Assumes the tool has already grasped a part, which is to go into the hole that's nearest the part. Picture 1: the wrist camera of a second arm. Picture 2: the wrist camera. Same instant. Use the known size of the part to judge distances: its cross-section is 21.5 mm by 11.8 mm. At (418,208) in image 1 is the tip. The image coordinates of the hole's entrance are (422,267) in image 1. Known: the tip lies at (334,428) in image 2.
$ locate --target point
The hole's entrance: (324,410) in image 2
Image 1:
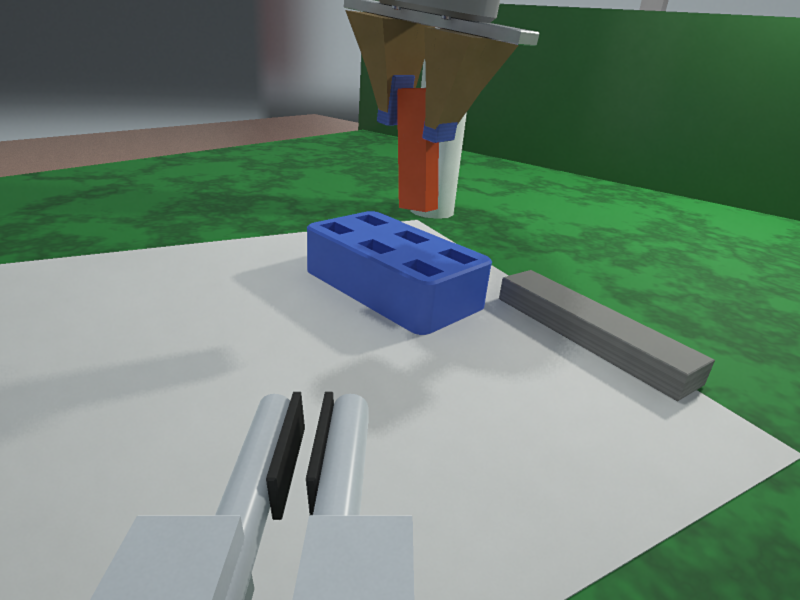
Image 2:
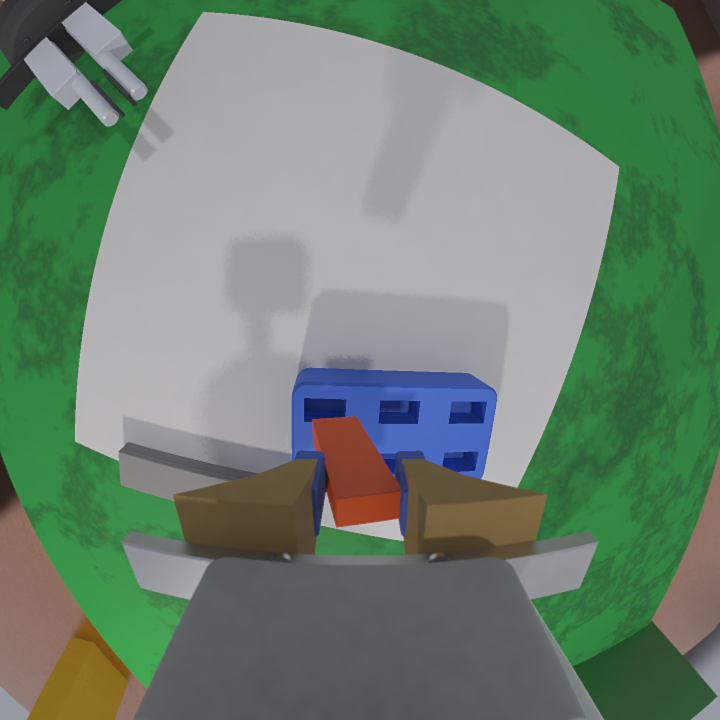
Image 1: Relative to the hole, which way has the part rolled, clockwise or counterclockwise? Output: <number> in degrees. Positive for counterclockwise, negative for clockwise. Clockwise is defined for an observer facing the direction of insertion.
+3
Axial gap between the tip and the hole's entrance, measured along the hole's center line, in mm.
39.1 mm
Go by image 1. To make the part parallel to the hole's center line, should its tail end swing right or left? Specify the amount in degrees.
right, 5 degrees
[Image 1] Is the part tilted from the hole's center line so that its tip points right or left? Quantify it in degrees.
right, 5 degrees
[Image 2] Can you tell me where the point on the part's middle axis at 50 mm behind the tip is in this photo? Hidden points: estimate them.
(356,480)
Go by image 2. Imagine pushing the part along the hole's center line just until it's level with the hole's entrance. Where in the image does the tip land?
(332,403)
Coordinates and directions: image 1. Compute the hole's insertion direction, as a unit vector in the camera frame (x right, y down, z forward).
[-0.08, 0.89, 0.45]
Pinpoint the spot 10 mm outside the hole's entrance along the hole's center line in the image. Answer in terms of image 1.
(424,253)
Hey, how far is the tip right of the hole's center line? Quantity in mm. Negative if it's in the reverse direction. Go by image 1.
-6.5
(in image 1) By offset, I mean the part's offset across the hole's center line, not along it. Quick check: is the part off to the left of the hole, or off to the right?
It's off to the left.
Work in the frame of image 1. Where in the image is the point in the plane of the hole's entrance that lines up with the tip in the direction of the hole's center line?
(412,267)
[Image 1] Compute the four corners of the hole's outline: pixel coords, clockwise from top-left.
(401,263), (417,259), (444,271), (428,277)
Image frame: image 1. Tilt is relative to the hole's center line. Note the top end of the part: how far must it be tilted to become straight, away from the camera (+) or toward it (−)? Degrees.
-5°
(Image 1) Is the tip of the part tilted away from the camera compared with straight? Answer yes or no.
no
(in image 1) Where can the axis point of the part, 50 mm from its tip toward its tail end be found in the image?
(418,122)
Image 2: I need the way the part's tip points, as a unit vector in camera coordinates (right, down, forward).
[-0.22, -0.21, 0.95]
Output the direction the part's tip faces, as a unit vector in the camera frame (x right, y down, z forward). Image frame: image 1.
[0.01, 0.93, 0.36]
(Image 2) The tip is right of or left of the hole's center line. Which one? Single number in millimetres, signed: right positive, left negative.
+4.7
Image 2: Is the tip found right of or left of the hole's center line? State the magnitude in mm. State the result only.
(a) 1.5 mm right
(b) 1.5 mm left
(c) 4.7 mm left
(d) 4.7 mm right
d
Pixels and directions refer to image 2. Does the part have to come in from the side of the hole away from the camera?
No
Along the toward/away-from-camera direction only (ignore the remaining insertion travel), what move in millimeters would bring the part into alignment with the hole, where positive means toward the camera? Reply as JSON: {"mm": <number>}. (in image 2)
{"mm": -4.4}
